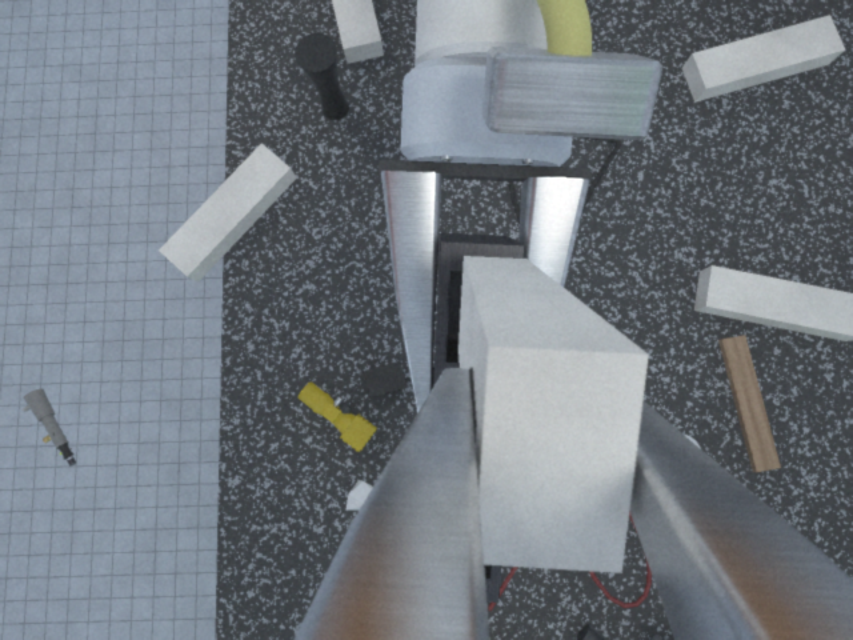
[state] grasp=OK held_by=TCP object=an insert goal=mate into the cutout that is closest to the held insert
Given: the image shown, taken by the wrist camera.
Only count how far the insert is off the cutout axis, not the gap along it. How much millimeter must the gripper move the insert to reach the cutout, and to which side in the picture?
4.9 mm to the left

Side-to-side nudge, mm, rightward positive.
-4.9 mm

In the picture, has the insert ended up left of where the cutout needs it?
No

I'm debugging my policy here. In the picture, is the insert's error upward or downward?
Upward
